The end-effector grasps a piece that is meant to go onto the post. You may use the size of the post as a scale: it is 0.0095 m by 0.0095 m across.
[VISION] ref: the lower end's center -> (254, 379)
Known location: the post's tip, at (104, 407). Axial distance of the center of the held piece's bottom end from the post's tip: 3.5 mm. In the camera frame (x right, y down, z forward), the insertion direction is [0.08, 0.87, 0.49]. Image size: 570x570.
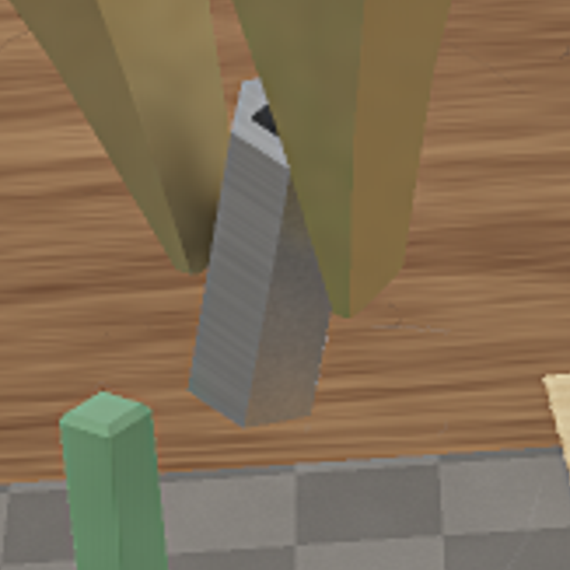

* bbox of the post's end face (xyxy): [64, 389, 144, 426]
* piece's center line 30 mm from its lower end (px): (282, 222)
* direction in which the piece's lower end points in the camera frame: [-0.13, 0.67, 0.73]
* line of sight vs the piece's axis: 44.7°
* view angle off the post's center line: 62.0°
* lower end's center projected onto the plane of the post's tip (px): (256, 401)
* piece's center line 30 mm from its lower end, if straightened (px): (236, 182)
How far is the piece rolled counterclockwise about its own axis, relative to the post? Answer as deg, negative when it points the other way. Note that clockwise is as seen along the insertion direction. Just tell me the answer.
1.0
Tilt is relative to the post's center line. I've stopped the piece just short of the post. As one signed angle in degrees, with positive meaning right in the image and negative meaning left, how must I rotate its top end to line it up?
-10.6°
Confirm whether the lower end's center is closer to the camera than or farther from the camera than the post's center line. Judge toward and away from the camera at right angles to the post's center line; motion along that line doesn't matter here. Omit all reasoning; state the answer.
closer
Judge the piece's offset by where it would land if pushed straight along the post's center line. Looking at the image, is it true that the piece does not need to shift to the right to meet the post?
Yes
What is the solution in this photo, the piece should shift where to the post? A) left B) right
A
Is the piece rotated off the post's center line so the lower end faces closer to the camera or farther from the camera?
farther
